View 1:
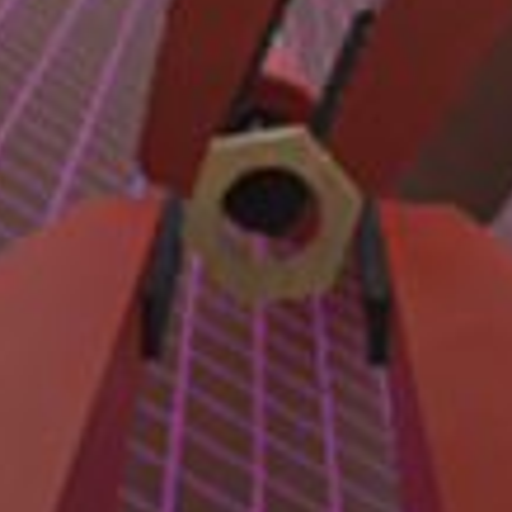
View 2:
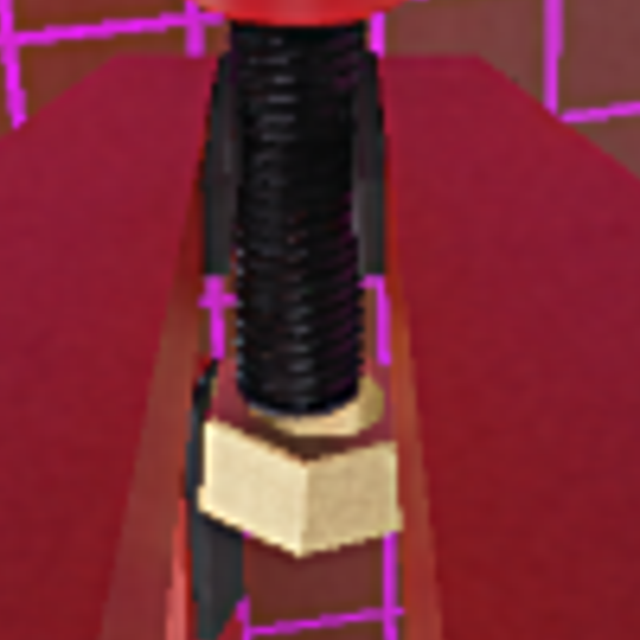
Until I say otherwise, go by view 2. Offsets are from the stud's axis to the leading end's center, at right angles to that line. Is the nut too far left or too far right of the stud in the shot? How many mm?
Right, 1.0 mm
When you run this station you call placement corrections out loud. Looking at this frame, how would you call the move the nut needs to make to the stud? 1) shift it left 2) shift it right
1
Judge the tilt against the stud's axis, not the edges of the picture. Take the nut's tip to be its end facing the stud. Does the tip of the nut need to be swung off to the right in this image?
No.
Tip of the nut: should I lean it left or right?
Left.
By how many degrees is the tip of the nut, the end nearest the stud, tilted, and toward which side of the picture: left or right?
4° to the right
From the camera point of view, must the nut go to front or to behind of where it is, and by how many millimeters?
To front, 1.1 mm
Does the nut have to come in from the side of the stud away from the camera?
Yes
